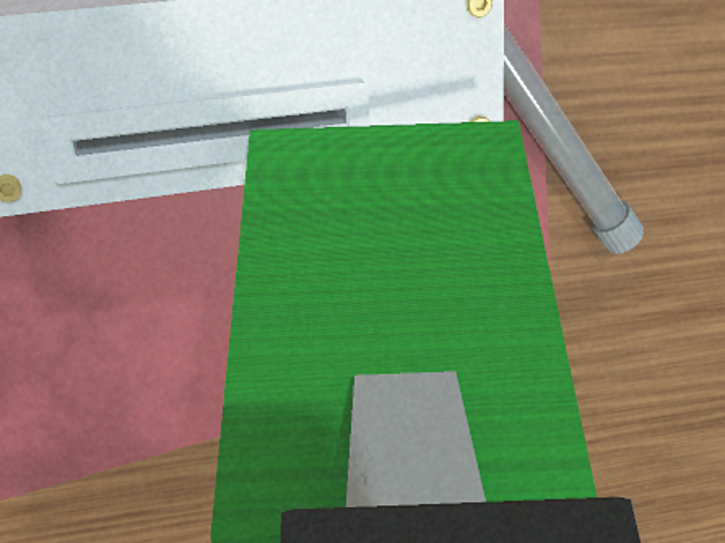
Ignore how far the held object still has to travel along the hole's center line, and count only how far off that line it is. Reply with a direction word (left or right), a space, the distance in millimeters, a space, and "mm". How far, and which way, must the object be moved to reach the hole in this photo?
left 32.4 mm
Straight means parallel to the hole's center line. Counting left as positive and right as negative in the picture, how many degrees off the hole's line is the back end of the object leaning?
12°
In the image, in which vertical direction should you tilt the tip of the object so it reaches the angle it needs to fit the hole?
Down
